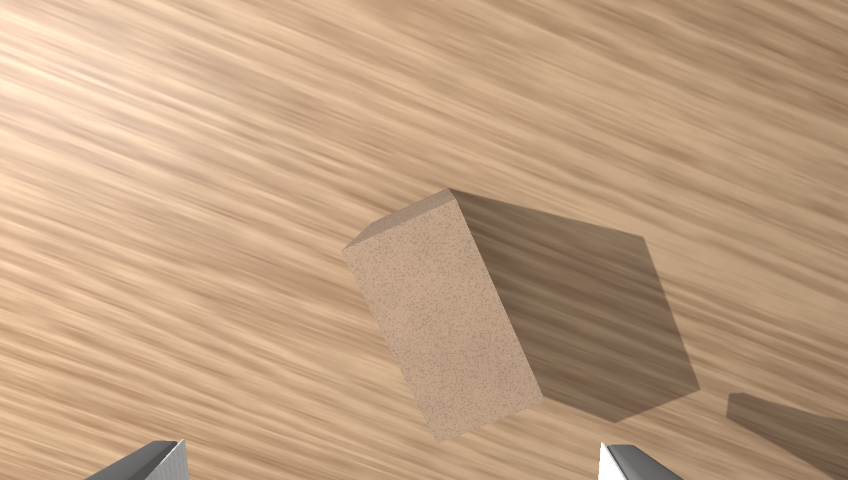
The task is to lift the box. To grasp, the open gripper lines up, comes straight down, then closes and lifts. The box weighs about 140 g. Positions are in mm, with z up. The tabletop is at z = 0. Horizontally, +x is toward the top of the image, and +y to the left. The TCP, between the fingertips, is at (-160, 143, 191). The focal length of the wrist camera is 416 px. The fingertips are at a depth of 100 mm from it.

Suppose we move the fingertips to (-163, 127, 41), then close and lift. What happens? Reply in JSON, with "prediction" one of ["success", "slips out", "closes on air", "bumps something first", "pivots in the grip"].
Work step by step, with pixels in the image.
Open fingertips: (360, 292) and (526, 292)
Their height above the table: 41 mm
Way in: clear.
The fingers overlap it by 56 mm from their tips.
Width at the pads: 70 mm
Once gripped, the pads press on it about 20° from head-on.
Weight: about 140 g
Center of mass: (443, 296), 0 mm horizontally from the middle of where it's gripped
The pads can hold that.
Answer: {"prediction": "success"}

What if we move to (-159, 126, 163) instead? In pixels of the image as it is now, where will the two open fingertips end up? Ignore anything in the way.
(295, 396) and (619, 398)

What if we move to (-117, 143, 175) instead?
(207, 275) and (586, 275)

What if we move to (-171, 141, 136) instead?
(280, 386) and (543, 388)

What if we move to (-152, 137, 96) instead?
(317, 306) and (531, 306)

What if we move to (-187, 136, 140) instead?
(293, 432) and (559, 434)
